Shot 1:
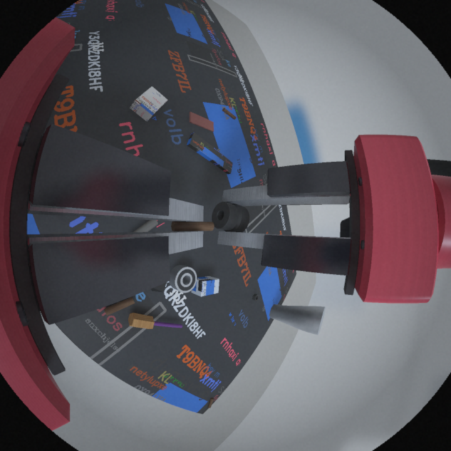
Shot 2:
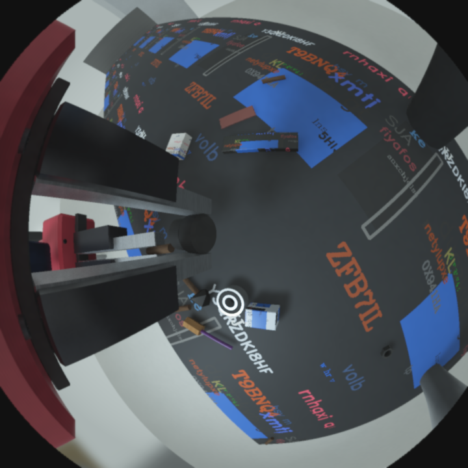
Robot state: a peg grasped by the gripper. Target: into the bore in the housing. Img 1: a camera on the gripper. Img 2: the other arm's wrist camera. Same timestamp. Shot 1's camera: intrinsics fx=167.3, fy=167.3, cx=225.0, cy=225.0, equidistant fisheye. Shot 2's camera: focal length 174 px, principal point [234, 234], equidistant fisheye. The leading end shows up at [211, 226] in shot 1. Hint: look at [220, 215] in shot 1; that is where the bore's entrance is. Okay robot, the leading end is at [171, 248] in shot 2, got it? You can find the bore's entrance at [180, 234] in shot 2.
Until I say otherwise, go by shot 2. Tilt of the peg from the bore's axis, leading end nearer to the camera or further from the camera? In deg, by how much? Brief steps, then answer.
Leading end at [171, 248]
30 mm back along its center line: [150, 251]
If it were straight, that would be at [149, 246]
The difference has a component of 0.6 px further from the camera
At about 0.94 px/mm, that's 0.6 / 0.94 = 0.6 mm
Its back end leans asin(0.6 / 30) = 1° that way, so its leading end points nearer to the camera
=> nearer, 1°
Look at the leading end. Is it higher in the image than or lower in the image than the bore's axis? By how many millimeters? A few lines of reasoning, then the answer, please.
Leading end at [171, 248], bore at [180, 234]
Gap along the axis ≈ 8.7 mm
Pushed straight in, it lands at [179, 248]
Its miss has a component of 14.7 px toward the bottom of the picture
Scale that way ≈ 1.42 px/mm
Offset = 14.7 / 1.42 = 10.4 mm
=> lower, 10.4 mm
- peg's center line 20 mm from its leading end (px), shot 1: [188, 226]
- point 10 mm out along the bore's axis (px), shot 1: [210, 212]
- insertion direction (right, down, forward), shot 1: [0.72, 0.15, 0.68]
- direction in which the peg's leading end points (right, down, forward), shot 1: [0.74, 0.00, 0.68]
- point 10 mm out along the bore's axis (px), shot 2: [171, 234]
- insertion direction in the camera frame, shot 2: [0.87, 0.00, -0.48]
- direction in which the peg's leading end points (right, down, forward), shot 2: [0.86, -0.14, -0.49]
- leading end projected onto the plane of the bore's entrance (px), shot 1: [219, 227]
